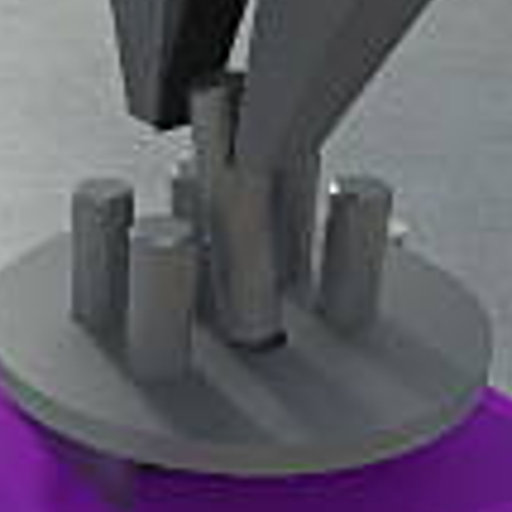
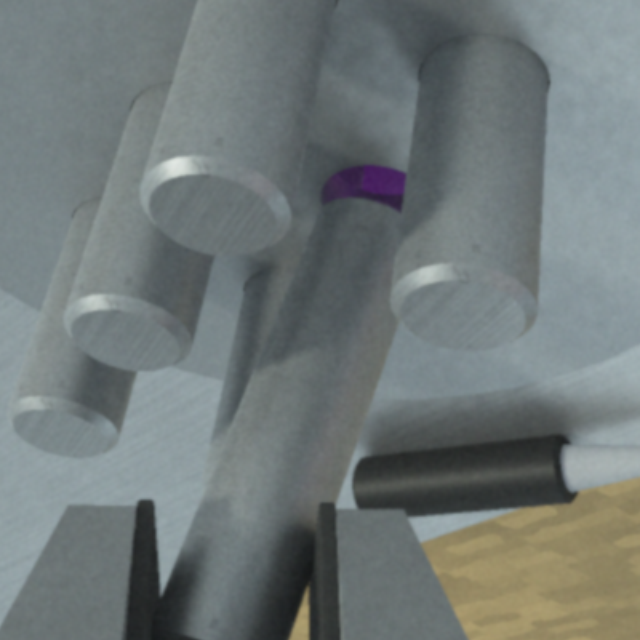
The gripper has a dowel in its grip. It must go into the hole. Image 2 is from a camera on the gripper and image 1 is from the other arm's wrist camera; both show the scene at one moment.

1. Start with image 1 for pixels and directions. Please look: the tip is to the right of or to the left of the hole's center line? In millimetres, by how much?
Left, 0.9 mm
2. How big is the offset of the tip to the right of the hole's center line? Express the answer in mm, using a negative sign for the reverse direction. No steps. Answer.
-0.9
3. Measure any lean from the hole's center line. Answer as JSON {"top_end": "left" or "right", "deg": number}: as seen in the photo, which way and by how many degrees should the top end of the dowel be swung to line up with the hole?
{"top_end": "right", "deg": 10.9}
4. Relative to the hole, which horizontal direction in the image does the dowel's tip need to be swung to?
Left
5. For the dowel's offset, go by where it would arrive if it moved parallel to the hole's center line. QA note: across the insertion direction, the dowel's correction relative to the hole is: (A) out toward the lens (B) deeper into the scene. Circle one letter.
B
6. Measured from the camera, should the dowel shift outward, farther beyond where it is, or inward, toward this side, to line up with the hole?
Outward
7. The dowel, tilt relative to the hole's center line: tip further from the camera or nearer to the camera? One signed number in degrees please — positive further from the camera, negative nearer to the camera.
-1.5
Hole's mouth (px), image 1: (256,336)
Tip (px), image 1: (251,331)
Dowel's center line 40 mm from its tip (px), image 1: (223,116)
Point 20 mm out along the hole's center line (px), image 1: (264,235)
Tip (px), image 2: (373,226)
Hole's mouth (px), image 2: (376,202)
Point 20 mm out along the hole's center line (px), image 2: (351,370)
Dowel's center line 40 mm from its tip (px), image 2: (233,597)
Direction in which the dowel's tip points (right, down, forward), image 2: [0.34, -0.77, 0.54]
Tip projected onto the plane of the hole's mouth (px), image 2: (375,212)
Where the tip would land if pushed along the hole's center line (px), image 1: (251,340)
